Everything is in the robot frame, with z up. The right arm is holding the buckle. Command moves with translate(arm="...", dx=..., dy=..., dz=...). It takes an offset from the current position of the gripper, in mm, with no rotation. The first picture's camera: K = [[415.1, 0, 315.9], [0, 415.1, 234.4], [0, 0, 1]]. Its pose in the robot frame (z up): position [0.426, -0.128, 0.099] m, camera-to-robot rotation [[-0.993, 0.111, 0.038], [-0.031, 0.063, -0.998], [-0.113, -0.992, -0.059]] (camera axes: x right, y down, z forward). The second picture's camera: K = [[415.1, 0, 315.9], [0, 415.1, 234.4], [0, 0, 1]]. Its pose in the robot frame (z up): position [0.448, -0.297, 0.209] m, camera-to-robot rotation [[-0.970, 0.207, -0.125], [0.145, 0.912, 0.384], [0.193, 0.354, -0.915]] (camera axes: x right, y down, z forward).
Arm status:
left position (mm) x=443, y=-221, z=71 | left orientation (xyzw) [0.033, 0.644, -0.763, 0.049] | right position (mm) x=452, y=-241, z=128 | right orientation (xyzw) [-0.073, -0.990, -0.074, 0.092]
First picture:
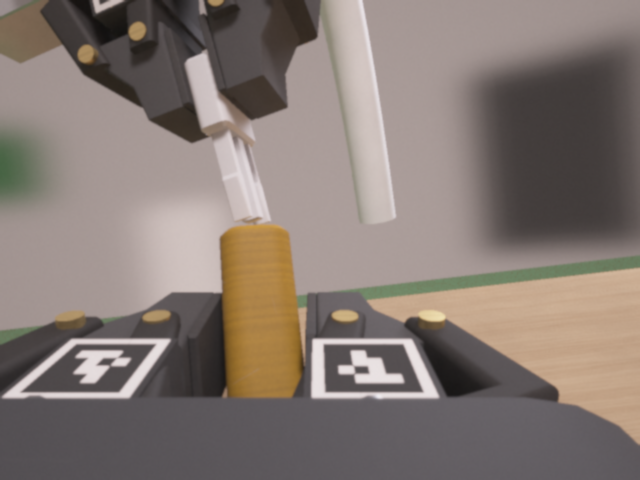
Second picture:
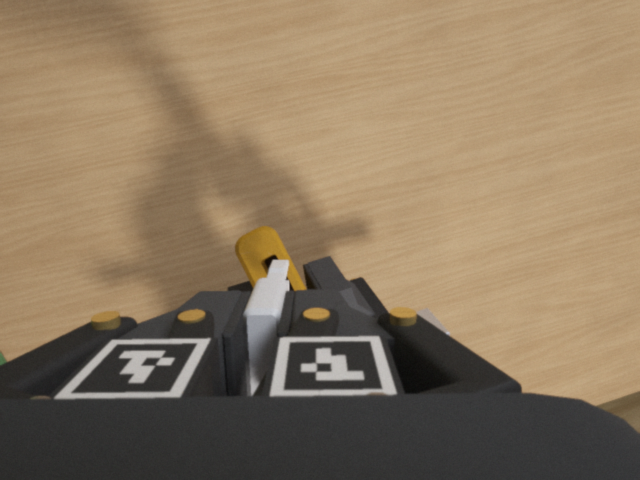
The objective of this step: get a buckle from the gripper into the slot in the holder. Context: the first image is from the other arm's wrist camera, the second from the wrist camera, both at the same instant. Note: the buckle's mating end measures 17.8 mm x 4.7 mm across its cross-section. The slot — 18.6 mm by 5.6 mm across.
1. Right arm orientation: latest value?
[-0.073, -0.990, -0.074, 0.092]
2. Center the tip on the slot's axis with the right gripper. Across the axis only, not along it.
translate(arm="right", dx=0, dy=0, dz=0)
